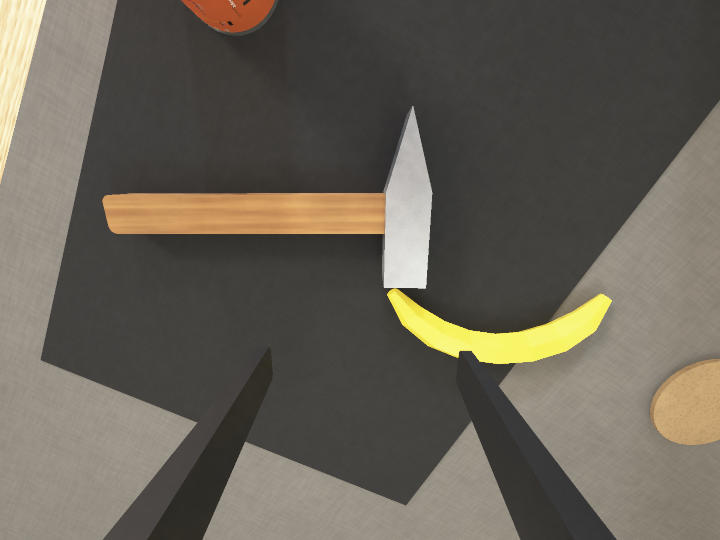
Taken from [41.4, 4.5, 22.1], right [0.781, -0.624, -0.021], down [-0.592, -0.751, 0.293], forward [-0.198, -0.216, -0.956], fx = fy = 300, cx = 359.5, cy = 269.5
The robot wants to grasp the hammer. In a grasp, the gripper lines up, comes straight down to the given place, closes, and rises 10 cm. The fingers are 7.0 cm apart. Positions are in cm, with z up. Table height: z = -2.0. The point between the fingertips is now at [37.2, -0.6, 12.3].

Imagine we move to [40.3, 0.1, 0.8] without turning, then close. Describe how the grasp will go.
It's held firmly, and lifts cleanly.

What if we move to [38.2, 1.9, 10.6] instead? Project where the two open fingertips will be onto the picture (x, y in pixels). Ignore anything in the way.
[259, 279] and [430, 281]

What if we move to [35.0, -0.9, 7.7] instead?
[272, 335] and [400, 337]

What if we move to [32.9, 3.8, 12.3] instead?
[107, 341] and [293, 344]

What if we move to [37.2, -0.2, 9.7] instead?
[282, 322] and [435, 324]
